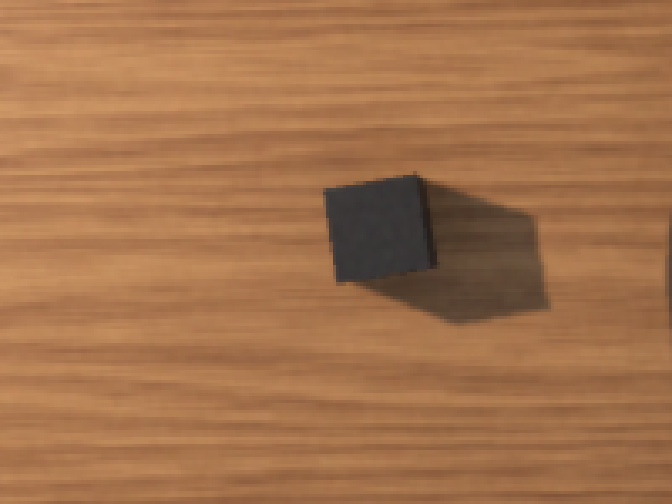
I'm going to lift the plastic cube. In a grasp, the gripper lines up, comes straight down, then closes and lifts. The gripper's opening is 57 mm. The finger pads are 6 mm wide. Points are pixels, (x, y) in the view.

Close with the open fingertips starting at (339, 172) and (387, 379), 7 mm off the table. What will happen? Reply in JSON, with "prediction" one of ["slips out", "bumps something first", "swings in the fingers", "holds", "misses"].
{"prediction": "holds"}
